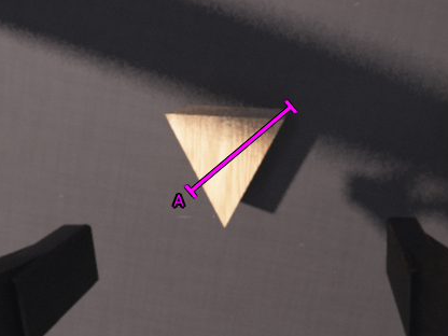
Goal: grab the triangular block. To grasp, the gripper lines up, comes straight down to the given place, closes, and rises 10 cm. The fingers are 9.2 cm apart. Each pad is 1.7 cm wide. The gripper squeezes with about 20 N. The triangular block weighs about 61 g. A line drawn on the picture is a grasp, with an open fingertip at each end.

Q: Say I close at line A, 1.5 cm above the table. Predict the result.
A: It's held firmly, and lifts cleanly.
